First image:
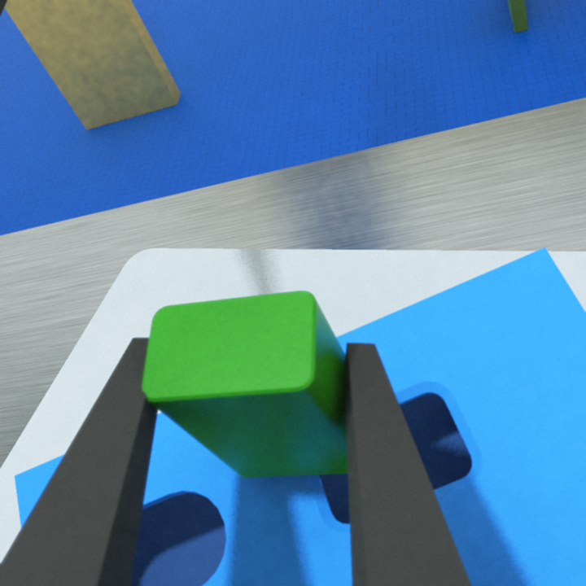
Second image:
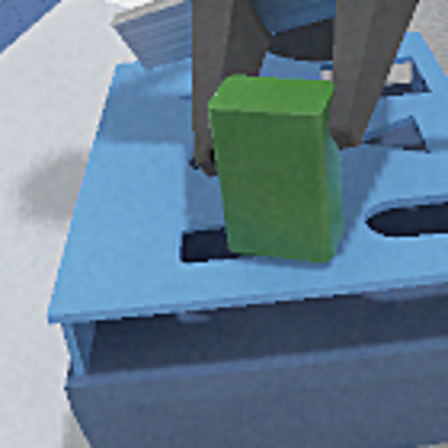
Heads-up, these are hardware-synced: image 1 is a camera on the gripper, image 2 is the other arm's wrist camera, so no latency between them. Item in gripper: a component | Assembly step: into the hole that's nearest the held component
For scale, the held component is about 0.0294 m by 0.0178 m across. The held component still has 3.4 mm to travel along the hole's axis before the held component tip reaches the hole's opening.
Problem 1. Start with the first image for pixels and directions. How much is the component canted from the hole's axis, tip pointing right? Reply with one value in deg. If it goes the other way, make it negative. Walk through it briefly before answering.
Tip at (302, 434)
30 mm back along its center line: (257, 380)
If it were straight, that would be at (261, 391)
The difference has a component of 4.0 px left
At about 5.37 px/mm, that's 4.0 / 5.37 = 0.7 mm
Its rear end leans asin(0.7 / 30) = 1° that way, so its tip points right
=> 1
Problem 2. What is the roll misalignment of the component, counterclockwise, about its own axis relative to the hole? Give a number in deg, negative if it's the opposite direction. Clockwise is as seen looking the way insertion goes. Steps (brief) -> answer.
Across its tip, its midline runs from (240, 438) to (368, 431)
Matched to the hole, that would run from (242, 460) to (363, 409)
So it's rolled about 20° clockwise
=> -20
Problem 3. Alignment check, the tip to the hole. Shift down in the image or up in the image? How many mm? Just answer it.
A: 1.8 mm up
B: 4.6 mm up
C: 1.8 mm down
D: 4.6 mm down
D
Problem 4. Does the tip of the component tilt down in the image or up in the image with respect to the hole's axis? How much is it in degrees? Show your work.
Tip at (302, 434)
30 mm back along its center line: (257, 380)
If it were straight, that would be at (261, 391)
The difference has a component of 11.9 px up in the image
At about 5.35 px/mm, that's 11.9 / 5.35 = 2.2 mm
Its rear end leans asin(2.2 / 30) = 4° that way, so its tip points down in the image
=> Down, 4°
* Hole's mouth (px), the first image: (388, 454)
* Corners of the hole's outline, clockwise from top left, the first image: (304, 440), (437, 384), (478, 470), (335, 528)
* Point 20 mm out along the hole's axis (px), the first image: (372, 430)
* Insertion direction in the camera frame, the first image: [0.26, 0.43, 0.87]
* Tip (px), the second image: (286, 239)
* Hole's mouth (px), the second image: (233, 236)
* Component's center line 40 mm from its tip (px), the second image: (273, 111)
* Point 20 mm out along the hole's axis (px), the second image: (224, 174)
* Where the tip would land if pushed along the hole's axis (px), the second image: (287, 249)
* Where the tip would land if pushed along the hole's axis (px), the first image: (306, 438)
